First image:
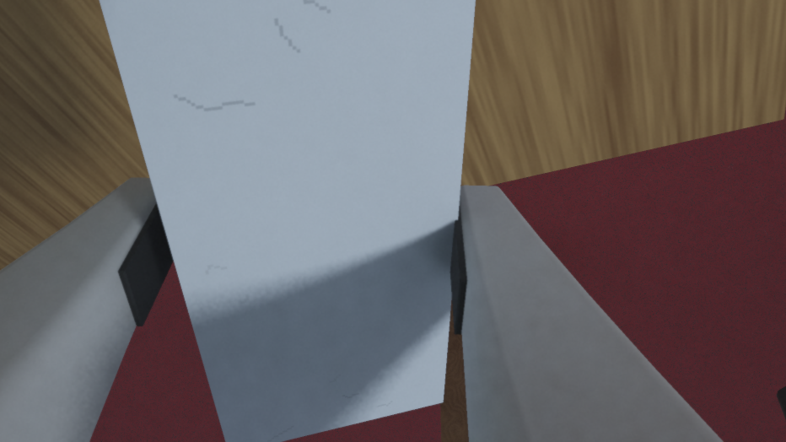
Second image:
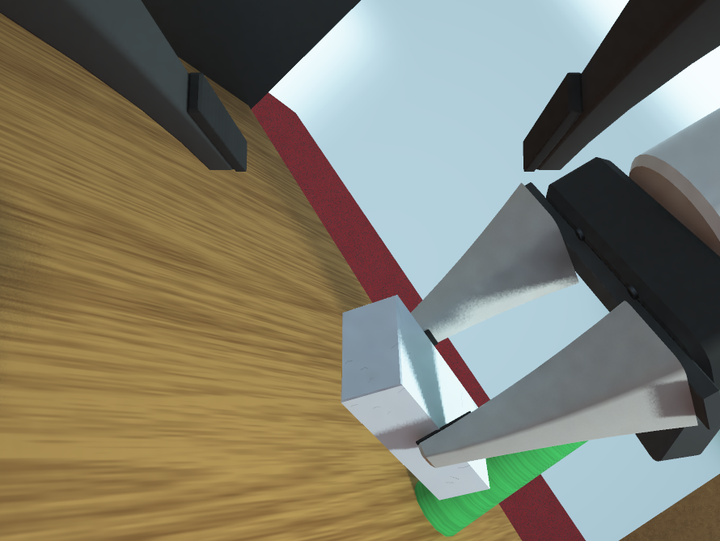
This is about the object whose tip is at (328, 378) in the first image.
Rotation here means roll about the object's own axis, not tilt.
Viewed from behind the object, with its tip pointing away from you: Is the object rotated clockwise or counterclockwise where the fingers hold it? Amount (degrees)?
counterclockwise, 17.2 degrees
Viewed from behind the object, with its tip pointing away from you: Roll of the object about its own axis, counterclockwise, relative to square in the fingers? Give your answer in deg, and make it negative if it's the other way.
17.2
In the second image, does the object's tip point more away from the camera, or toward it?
toward
